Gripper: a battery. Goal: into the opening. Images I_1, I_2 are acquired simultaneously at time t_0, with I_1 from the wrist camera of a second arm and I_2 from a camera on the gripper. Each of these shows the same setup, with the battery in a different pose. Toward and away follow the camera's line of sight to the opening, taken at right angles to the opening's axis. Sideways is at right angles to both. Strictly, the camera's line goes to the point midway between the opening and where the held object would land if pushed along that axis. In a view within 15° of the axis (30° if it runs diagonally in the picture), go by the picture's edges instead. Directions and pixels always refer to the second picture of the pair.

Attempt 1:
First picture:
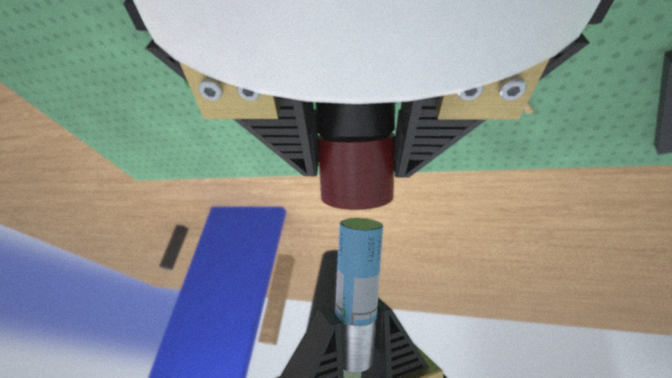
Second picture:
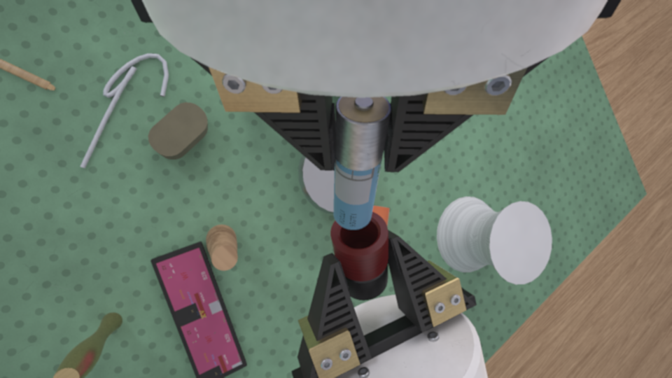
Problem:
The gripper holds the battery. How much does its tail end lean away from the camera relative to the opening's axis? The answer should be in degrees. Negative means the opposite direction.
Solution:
-6.5
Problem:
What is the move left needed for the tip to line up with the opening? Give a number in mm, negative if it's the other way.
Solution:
-1.7
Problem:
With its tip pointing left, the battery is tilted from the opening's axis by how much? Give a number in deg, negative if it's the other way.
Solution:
7.1

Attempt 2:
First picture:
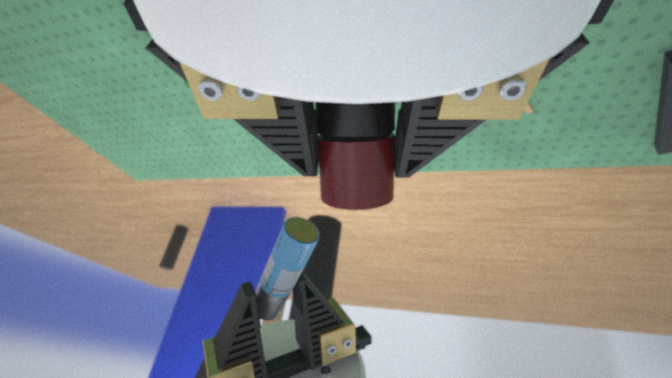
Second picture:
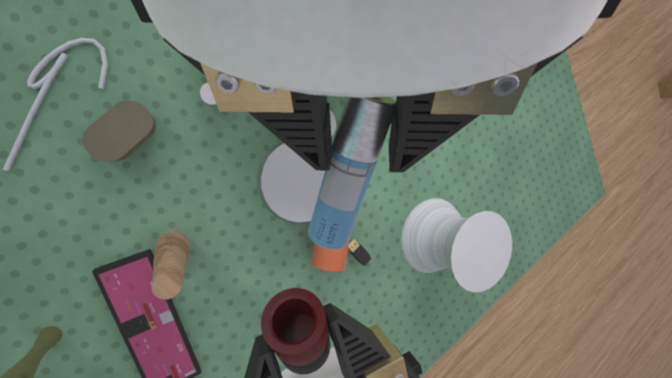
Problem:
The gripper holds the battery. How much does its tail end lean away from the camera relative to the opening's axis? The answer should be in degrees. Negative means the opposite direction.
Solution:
18.3
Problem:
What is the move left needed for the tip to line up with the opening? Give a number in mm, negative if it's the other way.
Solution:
18.1
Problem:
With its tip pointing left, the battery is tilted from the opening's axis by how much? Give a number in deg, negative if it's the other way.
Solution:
22.6

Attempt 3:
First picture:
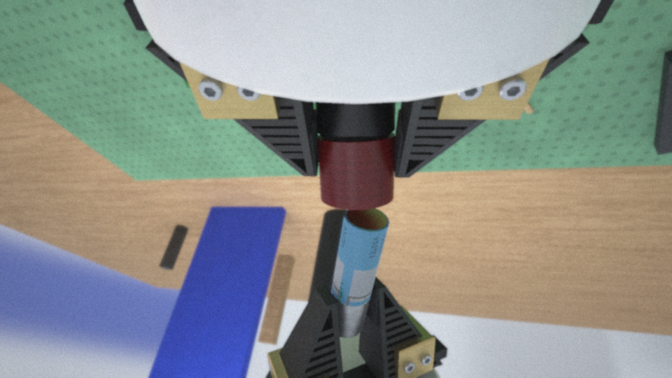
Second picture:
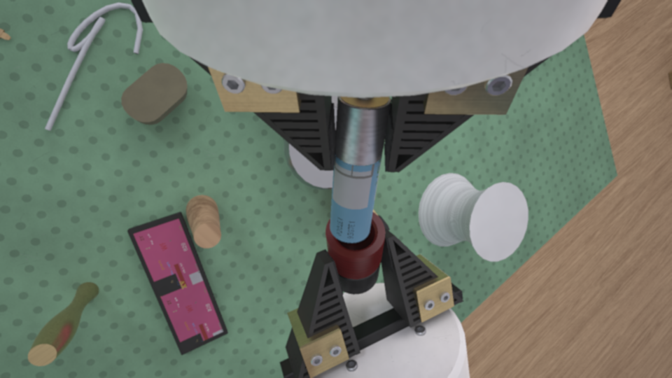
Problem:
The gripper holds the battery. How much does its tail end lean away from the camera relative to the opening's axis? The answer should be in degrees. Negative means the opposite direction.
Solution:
13.9
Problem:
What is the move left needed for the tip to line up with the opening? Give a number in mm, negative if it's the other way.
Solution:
-2.0
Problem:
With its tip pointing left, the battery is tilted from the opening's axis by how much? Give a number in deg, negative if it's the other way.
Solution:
4.6

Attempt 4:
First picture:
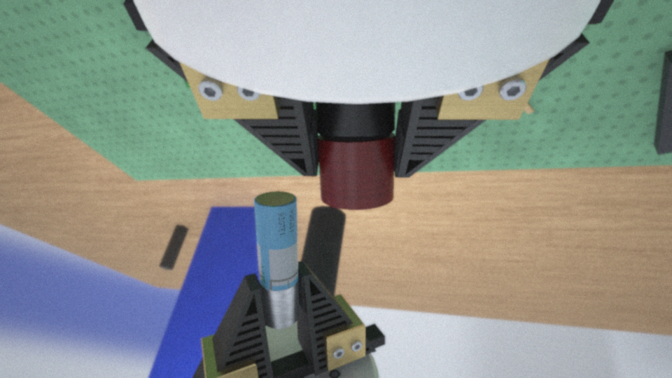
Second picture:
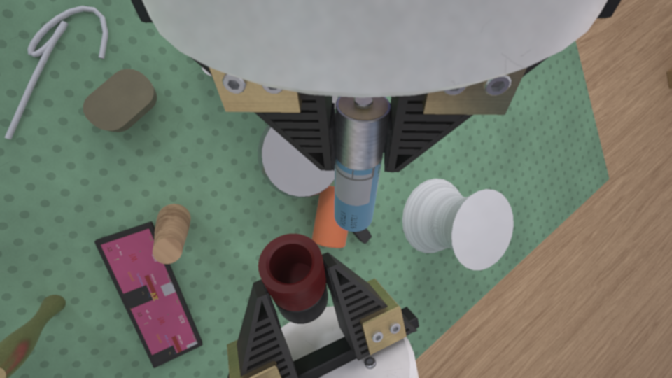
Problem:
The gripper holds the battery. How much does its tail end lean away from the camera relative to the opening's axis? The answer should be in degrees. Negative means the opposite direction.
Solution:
2.3
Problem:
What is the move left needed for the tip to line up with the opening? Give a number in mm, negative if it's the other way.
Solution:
24.9
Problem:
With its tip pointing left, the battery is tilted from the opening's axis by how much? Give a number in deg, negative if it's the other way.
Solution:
3.1

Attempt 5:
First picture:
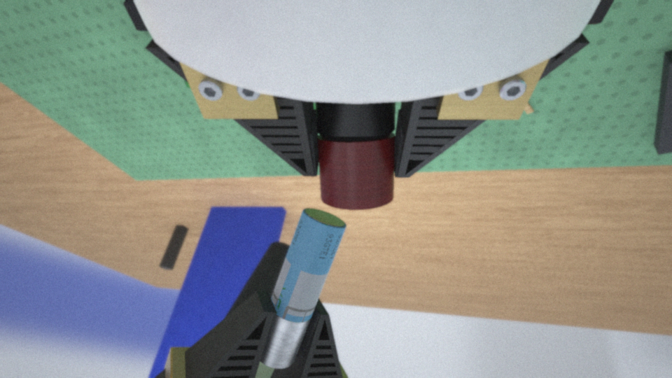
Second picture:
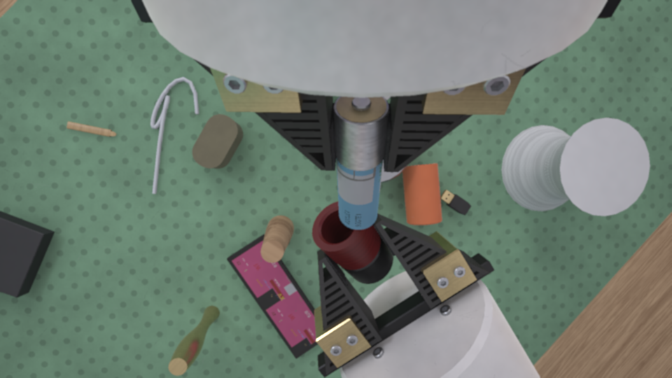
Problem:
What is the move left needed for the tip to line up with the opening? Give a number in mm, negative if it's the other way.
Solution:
9.0
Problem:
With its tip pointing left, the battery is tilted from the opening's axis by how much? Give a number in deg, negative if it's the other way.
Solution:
20.3

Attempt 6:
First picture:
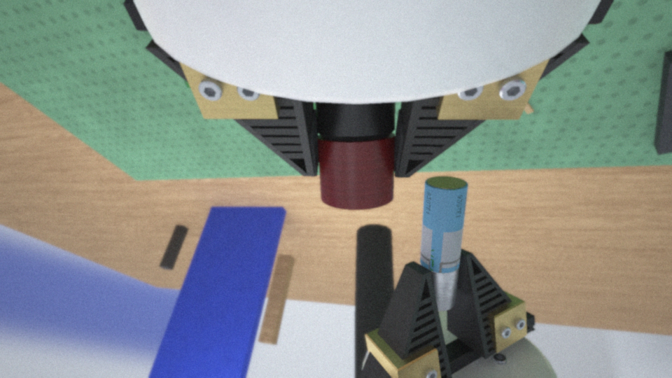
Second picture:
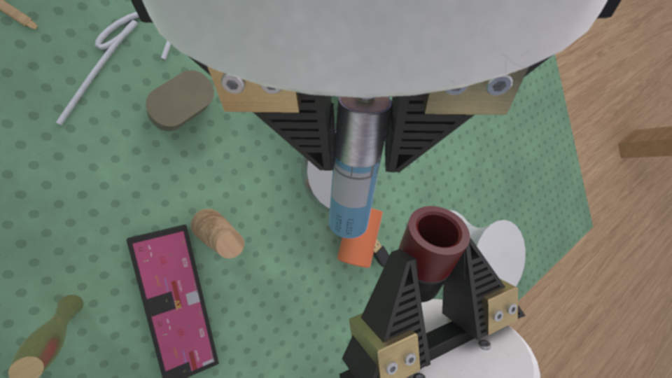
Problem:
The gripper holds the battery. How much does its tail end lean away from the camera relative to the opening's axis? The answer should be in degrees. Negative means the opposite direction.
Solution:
1.6
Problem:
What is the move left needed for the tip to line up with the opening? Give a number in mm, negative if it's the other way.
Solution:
-31.8
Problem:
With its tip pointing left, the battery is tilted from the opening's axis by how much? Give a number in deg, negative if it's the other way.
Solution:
-1.3
